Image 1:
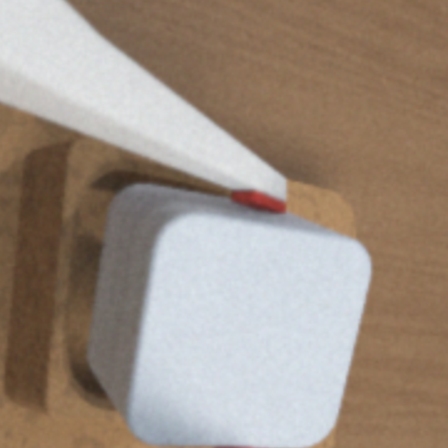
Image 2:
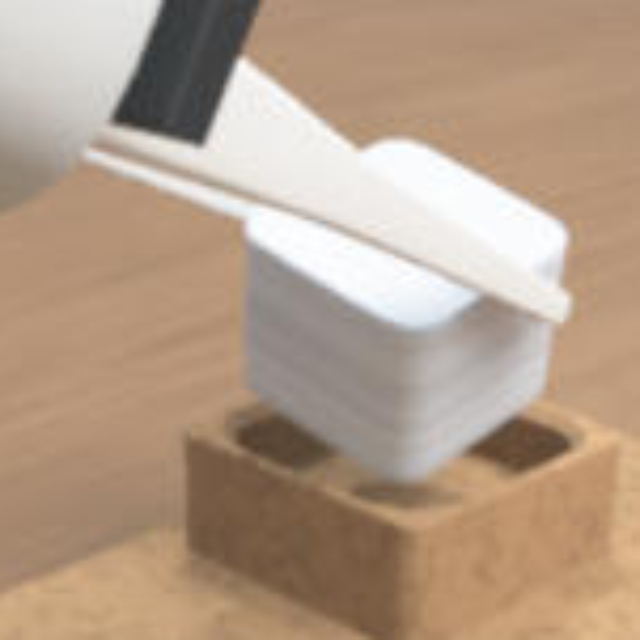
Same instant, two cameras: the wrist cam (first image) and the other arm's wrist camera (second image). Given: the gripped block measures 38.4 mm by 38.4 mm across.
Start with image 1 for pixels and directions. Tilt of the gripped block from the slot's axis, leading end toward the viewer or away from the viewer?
away
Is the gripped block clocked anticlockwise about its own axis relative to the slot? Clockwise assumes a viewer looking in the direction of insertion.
yes
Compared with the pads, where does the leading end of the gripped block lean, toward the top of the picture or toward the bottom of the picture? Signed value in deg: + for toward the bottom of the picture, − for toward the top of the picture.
-14
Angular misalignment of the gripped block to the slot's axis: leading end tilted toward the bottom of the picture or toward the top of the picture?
up
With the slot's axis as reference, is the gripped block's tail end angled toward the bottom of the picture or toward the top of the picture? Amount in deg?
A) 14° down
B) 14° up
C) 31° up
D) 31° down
A
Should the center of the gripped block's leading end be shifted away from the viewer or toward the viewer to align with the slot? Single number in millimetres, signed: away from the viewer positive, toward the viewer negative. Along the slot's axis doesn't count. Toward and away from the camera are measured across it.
3
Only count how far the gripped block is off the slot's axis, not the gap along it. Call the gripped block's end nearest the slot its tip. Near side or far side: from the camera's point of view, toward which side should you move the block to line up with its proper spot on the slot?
Far side
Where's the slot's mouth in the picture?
(182, 293)
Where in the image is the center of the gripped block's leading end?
(195, 292)
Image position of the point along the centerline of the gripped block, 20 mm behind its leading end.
(231, 322)
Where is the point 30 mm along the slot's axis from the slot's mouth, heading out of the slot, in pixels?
(271, 298)
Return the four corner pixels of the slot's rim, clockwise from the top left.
(89, 158), (279, 203), (259, 403), (67, 400)
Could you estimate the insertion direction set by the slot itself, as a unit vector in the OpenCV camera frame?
[-0.67, -0.09, 0.74]
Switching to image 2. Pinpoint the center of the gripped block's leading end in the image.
(393, 381)
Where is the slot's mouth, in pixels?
(403, 429)
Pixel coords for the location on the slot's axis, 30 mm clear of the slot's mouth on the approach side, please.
(410, 258)
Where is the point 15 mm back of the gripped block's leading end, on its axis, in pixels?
(399, 309)
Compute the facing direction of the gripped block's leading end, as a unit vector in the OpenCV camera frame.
[-0.06, 0.63, 0.78]
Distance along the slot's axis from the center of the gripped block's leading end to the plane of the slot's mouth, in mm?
9 mm
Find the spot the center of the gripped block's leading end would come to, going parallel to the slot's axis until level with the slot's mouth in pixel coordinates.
(391, 434)
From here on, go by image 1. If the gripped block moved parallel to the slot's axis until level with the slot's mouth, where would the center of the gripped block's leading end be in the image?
(170, 291)
